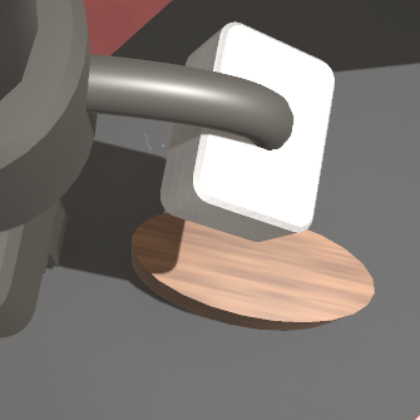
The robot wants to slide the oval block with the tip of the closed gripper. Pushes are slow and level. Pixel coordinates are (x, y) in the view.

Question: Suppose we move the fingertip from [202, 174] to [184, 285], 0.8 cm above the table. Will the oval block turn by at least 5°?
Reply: Yes.
